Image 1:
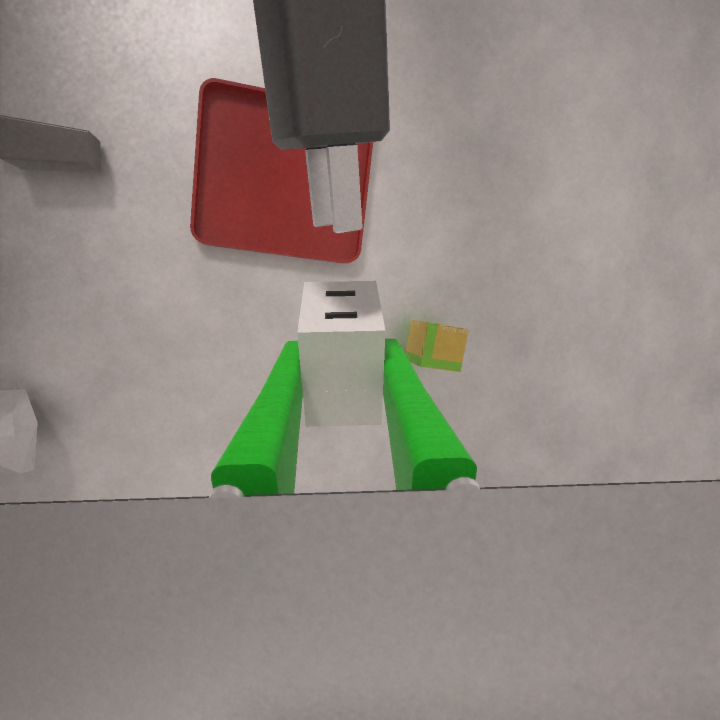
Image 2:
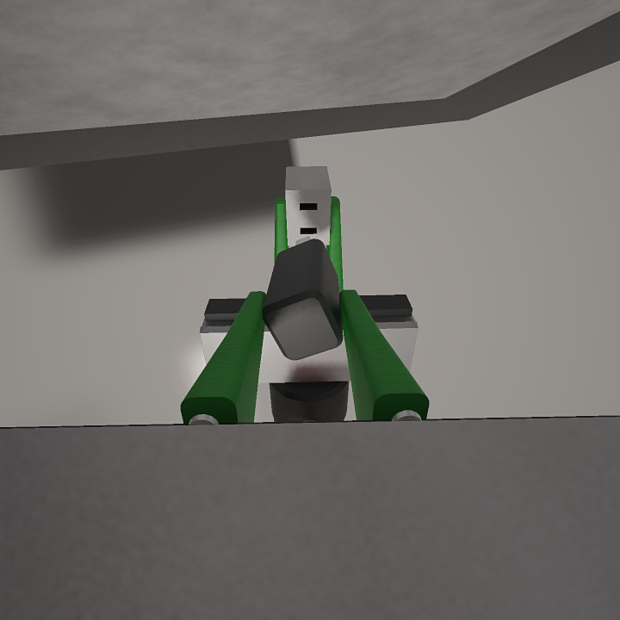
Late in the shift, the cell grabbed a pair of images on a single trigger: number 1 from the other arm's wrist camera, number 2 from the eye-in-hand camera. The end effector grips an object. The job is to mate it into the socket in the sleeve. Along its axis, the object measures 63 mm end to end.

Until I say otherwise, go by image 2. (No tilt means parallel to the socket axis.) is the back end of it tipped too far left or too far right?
left
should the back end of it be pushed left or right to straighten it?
right
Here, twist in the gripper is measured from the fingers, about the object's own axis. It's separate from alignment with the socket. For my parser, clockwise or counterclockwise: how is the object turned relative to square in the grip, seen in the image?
counterclockwise
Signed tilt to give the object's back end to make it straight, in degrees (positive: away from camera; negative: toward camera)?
+9°
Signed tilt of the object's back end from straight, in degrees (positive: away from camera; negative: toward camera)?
-9°
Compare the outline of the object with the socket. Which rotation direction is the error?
Counterclockwise
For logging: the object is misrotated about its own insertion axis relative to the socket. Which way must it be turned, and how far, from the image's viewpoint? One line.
clockwise 23 degrees
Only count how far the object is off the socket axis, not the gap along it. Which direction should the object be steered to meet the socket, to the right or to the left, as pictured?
It should be steered to the right.
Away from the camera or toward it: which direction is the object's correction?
Toward the camera.
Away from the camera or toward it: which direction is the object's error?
Away from the camera.
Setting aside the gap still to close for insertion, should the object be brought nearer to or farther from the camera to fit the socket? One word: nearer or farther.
nearer
